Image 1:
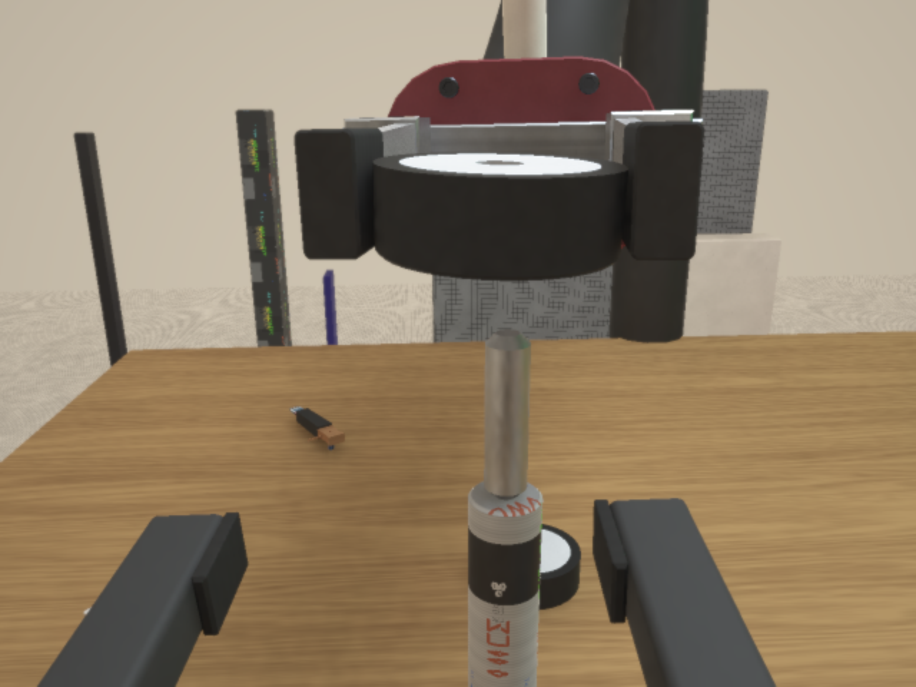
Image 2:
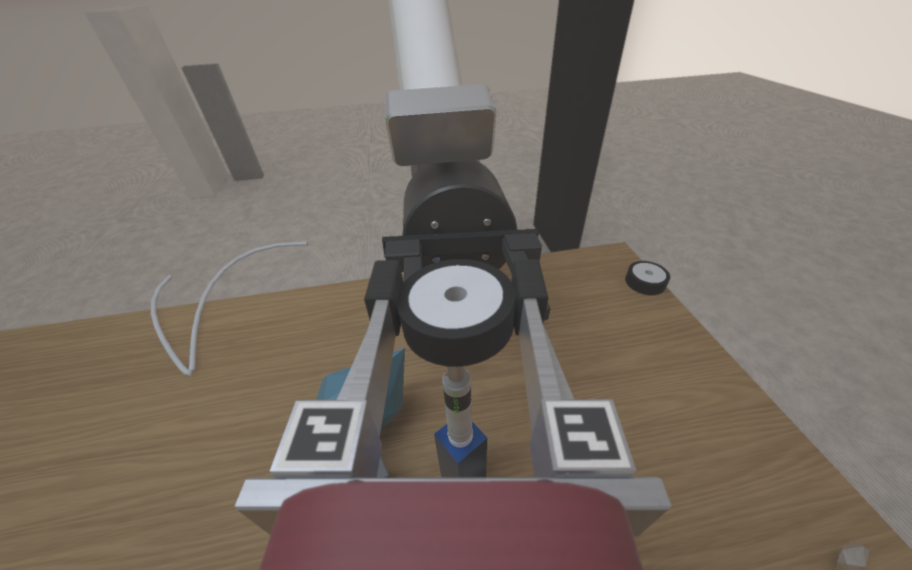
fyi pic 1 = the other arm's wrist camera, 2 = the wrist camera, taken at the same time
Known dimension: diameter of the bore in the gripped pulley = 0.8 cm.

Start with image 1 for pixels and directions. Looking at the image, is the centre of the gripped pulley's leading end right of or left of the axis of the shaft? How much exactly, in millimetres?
2 mm left
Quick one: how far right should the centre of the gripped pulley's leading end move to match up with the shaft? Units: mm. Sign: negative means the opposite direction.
2
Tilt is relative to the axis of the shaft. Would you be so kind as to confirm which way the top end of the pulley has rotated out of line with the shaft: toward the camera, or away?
Toward
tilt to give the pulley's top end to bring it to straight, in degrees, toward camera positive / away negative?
-2°
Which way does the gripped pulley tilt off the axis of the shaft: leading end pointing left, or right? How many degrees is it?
1 deg left
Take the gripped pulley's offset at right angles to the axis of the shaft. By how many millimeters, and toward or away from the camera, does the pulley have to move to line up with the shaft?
6 mm toward the camera.
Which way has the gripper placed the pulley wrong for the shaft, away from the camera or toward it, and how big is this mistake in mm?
Away from the camera, 6 mm.
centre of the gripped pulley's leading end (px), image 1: [496, 251]
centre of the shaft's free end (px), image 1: [508, 332]
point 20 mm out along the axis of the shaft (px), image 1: [510, 211]
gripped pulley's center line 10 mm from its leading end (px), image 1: [498, 191]
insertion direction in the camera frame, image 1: [0.00, 0.95, 0.31]
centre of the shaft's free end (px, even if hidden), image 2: [453, 334]
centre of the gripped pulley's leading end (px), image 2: [458, 323]
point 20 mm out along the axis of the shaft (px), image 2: [451, 298]
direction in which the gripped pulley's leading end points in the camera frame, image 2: [0.06, 0.77, 0.64]
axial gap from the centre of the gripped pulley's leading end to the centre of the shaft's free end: 13 mm
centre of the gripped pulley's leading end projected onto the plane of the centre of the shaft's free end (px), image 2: [459, 345]
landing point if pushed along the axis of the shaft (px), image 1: [495, 322]
